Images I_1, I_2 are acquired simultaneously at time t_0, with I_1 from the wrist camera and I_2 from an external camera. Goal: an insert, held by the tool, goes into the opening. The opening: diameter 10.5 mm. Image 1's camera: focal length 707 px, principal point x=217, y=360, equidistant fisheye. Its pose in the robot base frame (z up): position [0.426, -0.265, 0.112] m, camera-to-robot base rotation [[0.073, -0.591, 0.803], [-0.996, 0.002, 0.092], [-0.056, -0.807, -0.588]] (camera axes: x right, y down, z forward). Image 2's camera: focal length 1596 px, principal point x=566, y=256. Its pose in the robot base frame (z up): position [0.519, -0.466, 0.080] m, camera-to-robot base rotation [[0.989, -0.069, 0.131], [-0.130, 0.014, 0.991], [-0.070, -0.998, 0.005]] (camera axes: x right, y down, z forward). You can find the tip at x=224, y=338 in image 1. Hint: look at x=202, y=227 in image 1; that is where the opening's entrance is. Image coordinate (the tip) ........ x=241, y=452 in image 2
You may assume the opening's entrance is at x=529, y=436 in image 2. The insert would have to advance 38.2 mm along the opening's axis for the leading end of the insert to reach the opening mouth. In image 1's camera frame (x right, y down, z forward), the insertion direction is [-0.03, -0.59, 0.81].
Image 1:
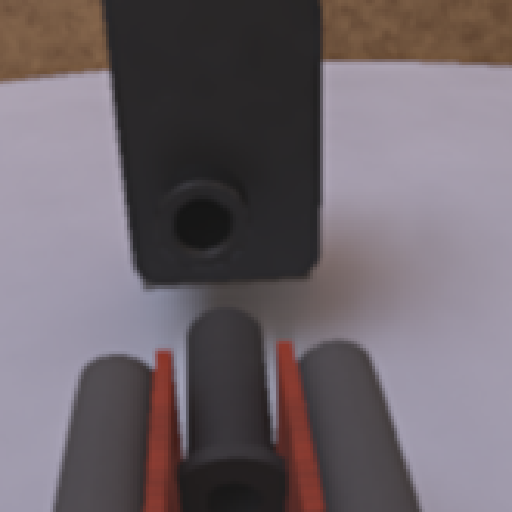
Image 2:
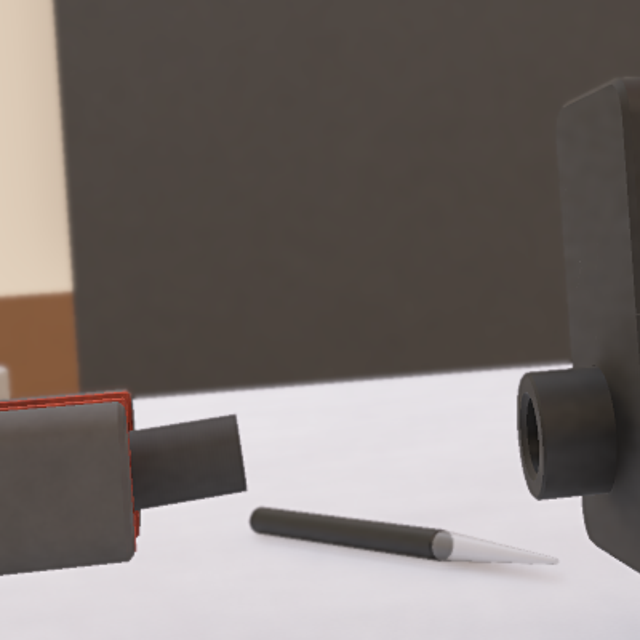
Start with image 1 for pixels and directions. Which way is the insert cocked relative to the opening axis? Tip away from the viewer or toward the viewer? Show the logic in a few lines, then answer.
Tip at x=224, y=338
20 mm back along its center line: x=230, y=450
If it were straight, that would be at x=231, y=440
The difference has a component of 9.9 px away from the viewer
At about 6.61 px/mm, that's 9.9 / 6.61 = 1.5 mm
Its tail end leans asin(1.5 / 20) = 4° that way, so its tip points toward the viewer
Answer: toward
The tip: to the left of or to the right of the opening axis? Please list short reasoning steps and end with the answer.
Tip at x=224, y=338, opening at x=202, y=227
Gap along the axis ≈ 38.2 mm
Pushed straight in, it lands at x=216, y=217
Its miss has a component of 14.5 px to the right
Scale that way ≈ 5.6 px/mm
Offset = 14.5 / 5.6 = 2.6 mm
Answer: right
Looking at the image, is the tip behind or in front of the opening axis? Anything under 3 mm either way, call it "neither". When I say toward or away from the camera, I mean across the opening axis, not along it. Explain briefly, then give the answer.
Image 1: tip at x=224, y=338, opening at x=202, y=227
Image 2: tip at x=241, y=452, opening at x=529, y=436
Let g be the gap along the axis, d the offset away from image 1's camera, and s the offset to the right in image 1
s ≈ 2.6 mm
In image 1 it looks 14.6 mm out along the axis: 0.43 g + 0.9 d - 0.02 s = 14.6
In image 2 it looks 36.9 mm out along the axis: 0.98 g + 0.03 d - 0.2 s = 36.9
Solving: g = 38.2 mm, d = -2.0 mm
Answer: neither
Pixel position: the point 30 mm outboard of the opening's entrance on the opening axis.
x=204, y=316
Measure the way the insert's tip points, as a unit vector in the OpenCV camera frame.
[-0.03, -0.65, 0.76]
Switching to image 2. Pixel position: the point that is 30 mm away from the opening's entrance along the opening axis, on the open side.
x=306, y=457
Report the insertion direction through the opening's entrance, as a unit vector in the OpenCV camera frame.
[0.97, -0.07, 0.23]
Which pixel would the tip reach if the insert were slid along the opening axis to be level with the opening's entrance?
x=532, y=425
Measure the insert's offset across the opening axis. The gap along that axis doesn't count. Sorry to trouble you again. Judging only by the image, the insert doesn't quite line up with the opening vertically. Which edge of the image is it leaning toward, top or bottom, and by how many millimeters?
Top, 1.4 mm
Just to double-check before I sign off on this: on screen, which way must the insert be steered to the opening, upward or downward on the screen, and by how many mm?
Downward, 1.4 mm
